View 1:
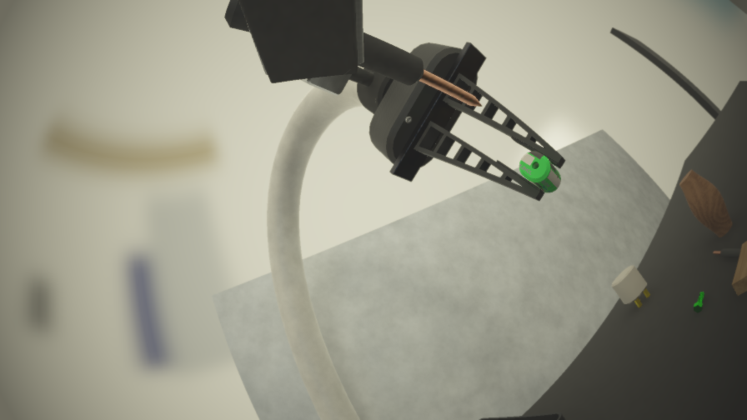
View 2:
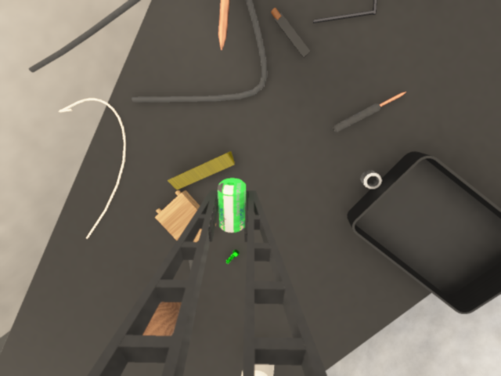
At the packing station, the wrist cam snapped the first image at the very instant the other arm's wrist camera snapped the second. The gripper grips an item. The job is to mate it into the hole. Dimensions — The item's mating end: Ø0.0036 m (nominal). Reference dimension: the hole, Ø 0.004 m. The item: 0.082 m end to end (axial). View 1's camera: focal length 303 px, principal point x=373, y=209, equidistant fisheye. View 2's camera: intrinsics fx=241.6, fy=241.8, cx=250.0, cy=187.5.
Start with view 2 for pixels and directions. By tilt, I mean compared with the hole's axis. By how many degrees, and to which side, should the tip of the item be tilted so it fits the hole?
7° to the right
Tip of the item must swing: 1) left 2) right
2
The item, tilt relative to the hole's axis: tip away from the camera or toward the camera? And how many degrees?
7 deg away
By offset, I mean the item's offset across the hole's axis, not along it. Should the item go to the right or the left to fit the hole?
It should go to the right.
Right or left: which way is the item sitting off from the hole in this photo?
left
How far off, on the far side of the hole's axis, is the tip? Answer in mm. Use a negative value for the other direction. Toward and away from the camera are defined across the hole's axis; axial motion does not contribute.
1.4
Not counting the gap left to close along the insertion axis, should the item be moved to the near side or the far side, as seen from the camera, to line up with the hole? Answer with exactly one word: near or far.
near
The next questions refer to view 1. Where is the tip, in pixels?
x=481, y=106
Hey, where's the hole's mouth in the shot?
x=535, y=165
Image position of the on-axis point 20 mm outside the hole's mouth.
x=522, y=152
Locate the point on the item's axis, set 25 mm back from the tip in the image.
x=427, y=78
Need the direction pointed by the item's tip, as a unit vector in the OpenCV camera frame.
[0.84, 0.12, 0.52]
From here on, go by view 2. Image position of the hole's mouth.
x=230, y=183
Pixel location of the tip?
x=221, y=49
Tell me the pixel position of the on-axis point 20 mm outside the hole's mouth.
x=229, y=148
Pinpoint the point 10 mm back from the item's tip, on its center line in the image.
x=223, y=22
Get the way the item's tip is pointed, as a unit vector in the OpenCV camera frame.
[-0.15, 0.83, 0.54]
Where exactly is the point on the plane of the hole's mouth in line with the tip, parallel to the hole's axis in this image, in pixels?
x=226, y=182
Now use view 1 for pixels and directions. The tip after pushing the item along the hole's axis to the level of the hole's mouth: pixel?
x=539, y=162
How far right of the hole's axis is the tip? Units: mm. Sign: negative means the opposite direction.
2.6
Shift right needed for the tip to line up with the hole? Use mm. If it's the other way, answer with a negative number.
-2.6
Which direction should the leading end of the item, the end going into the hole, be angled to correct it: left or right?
left
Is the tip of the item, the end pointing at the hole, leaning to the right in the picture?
Yes
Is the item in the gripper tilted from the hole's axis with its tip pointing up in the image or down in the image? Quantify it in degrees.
1 deg up
